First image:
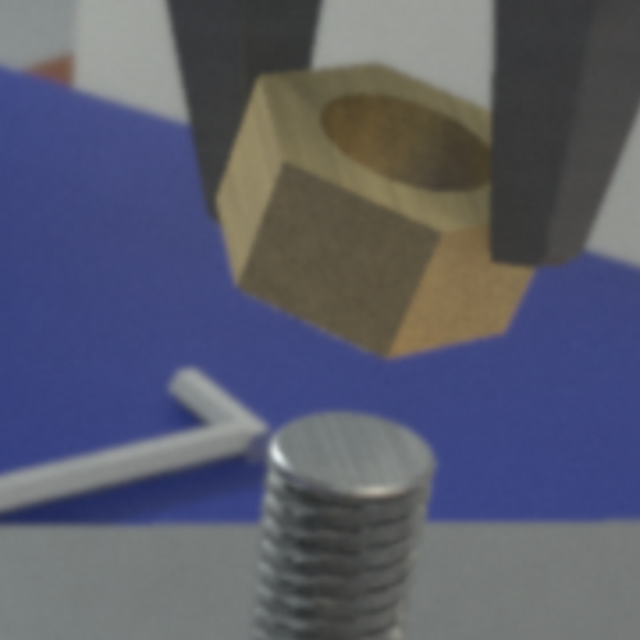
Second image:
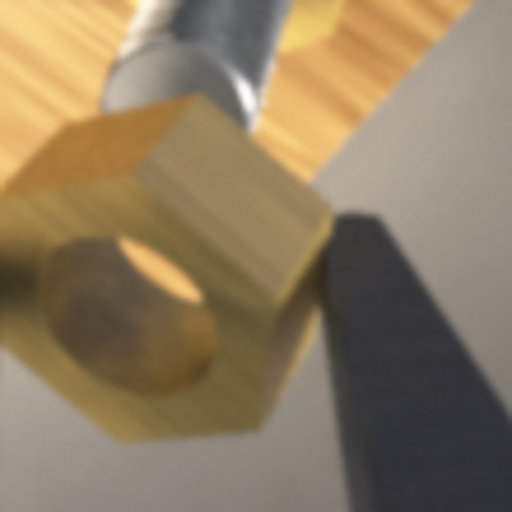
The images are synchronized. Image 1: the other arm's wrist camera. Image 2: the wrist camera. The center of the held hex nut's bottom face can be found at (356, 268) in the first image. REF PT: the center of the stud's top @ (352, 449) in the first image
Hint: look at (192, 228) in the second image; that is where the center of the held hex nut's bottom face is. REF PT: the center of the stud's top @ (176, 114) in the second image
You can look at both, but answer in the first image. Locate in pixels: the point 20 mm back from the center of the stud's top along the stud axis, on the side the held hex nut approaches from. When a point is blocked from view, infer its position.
(390, 186)

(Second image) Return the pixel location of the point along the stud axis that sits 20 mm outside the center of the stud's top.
(116, 265)

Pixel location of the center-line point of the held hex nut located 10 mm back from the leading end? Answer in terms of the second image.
(126, 317)

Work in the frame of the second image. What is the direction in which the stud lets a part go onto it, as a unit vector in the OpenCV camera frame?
[0.11, -0.51, 0.85]

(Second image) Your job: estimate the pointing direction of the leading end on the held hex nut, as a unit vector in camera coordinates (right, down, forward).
[0.34, -0.52, 0.78]

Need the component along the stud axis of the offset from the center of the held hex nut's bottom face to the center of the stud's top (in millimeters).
12.4 mm

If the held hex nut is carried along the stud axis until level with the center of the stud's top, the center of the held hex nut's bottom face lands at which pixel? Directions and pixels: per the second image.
(222, 139)

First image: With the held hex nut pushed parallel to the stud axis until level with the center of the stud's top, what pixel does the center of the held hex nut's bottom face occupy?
(334, 423)

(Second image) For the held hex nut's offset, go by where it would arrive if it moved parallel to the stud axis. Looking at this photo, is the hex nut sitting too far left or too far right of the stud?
It's sitting too far right.

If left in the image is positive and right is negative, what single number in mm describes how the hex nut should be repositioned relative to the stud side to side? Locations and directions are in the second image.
+3.8 mm

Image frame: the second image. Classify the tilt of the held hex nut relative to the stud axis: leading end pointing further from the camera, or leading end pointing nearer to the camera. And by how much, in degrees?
Nearer, 8°

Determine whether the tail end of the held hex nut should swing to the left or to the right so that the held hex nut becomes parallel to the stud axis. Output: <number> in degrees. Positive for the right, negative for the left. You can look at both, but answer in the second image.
12
